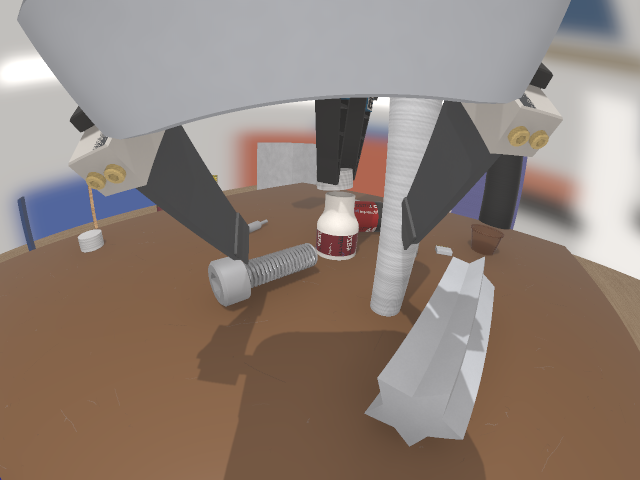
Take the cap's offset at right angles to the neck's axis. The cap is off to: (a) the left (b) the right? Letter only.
a

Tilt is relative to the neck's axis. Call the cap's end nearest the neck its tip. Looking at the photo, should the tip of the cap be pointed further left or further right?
It should be pointed further left.
